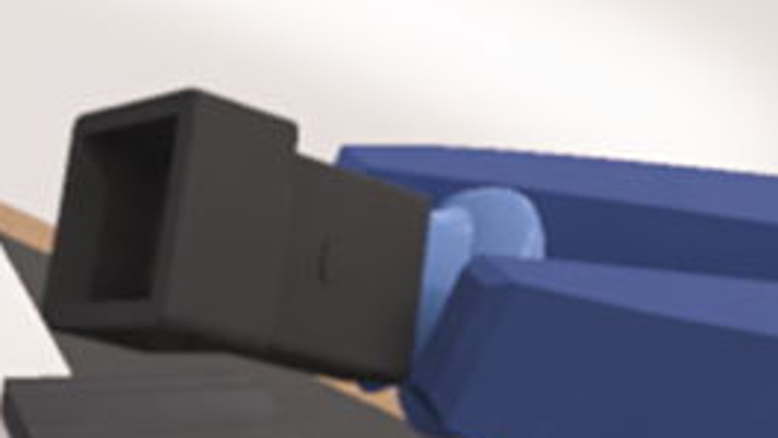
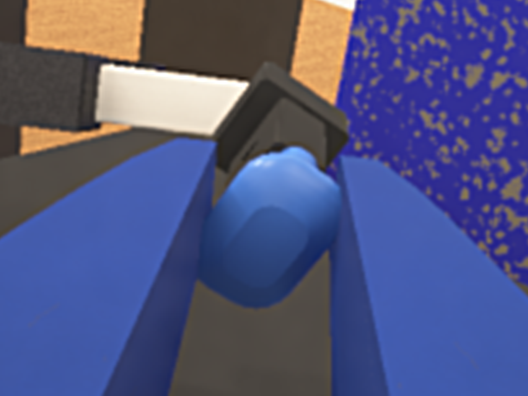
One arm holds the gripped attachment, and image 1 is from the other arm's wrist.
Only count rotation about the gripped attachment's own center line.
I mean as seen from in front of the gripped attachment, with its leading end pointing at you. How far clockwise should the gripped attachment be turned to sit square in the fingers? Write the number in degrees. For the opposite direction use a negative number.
29
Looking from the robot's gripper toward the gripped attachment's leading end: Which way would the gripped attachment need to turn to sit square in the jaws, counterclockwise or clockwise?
counterclockwise
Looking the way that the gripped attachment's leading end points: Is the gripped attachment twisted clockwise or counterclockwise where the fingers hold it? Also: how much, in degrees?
clockwise, 29°
